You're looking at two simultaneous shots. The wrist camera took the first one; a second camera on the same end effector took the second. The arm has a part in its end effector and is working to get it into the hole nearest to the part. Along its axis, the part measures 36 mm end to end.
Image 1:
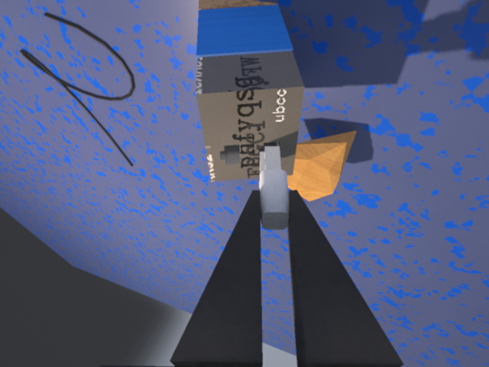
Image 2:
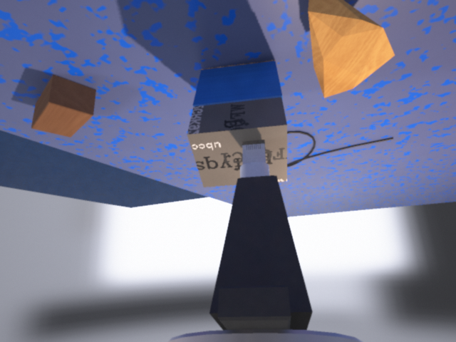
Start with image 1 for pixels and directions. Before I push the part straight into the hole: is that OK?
Not yet. Swing the part's rear end 5.1° right, pivoting on its tip. Then slide it straight in.
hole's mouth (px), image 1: [271, 151]
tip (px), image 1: [271, 155]
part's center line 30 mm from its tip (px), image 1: [274, 208]
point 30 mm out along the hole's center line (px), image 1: [280, 203]
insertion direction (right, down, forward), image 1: [-0.07, -0.77, 0.64]
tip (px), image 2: [253, 148]
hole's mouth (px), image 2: [253, 145]
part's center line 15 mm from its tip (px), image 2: [254, 169]
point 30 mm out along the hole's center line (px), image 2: [255, 187]
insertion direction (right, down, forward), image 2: [0.02, -0.70, 0.71]
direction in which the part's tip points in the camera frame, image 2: [0.02, -0.77, 0.64]
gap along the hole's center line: 2.1 mm
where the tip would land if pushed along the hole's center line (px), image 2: [253, 146]
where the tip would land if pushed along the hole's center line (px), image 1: [271, 152]
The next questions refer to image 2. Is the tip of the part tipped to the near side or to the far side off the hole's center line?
near side
